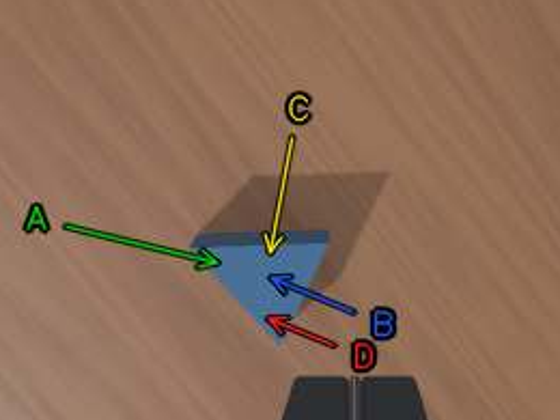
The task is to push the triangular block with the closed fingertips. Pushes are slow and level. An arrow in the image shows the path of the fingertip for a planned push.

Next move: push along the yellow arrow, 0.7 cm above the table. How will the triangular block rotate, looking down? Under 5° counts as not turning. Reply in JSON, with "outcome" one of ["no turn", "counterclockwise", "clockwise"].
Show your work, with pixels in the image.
The push goes from [292, 137] to [270, 252].
In the image, it goes mostly down.
The center of mass is at [268, 272].
The push's line passes through the center of mass.
Pushing down, through the center of mass, slides it with almost no turn.
Answer: {"outcome": "no turn"}
